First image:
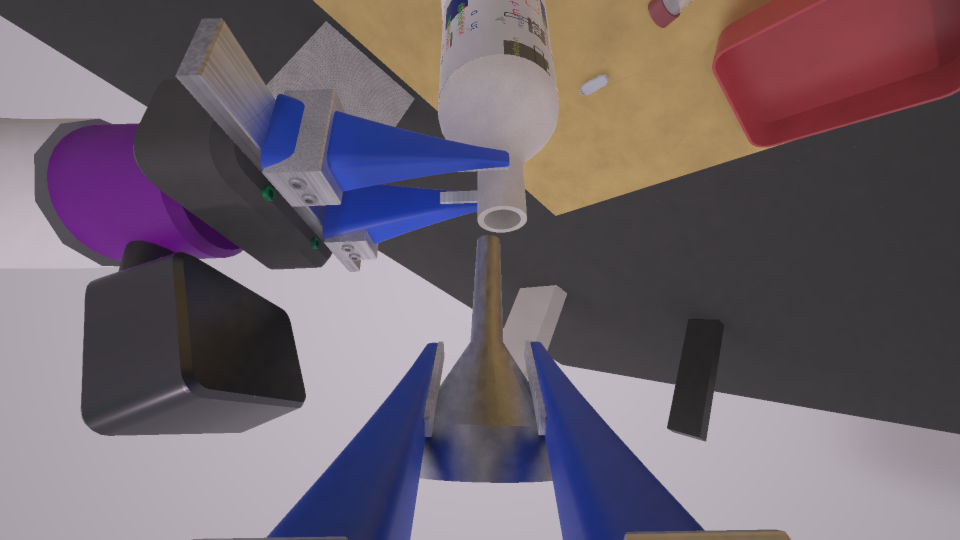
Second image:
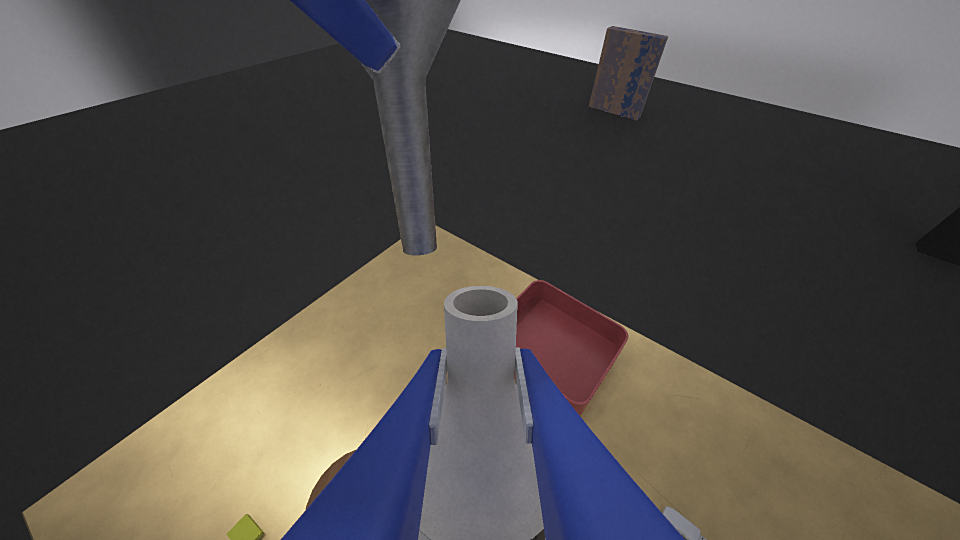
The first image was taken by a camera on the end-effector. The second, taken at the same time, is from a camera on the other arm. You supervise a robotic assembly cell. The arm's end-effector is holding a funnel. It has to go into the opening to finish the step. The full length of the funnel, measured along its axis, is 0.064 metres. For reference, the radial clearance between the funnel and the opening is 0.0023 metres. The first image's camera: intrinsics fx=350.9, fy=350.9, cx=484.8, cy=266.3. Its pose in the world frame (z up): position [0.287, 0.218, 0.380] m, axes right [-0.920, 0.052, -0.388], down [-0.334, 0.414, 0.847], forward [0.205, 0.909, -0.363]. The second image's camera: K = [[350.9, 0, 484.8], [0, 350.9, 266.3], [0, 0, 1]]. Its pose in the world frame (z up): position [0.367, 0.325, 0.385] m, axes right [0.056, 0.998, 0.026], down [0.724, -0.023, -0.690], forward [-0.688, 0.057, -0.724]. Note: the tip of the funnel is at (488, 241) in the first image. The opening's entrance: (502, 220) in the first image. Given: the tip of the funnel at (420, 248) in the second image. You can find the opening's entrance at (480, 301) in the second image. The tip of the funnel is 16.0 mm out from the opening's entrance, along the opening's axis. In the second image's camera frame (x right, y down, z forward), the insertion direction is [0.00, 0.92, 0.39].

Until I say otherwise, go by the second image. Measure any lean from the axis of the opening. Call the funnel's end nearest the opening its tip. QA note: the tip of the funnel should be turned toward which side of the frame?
Left
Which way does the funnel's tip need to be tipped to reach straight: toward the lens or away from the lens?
Toward the lens, by 2°.
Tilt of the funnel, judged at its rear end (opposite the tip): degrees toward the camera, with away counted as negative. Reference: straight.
2°
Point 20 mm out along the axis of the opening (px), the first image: (504, 269)
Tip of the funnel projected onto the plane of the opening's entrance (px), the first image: (487, 199)
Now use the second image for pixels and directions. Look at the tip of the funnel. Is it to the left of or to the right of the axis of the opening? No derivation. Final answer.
Left
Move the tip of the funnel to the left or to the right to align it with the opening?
Right
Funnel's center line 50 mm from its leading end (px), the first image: (485, 411)
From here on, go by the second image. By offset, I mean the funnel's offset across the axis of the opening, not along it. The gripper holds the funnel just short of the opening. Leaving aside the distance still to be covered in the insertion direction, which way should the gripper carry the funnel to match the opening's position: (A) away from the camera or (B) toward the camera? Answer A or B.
A
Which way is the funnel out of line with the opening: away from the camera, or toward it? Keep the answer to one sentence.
It is out of line toward the camera.
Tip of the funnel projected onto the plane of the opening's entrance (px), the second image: (424, 313)
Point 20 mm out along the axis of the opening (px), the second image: (480, 224)
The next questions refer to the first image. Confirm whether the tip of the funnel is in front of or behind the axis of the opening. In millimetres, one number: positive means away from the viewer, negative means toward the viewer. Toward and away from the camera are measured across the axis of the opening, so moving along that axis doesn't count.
-13.3
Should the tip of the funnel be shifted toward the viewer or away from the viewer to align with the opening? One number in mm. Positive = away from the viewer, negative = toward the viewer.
13.3
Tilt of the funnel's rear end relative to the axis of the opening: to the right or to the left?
Left
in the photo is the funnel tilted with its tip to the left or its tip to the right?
right
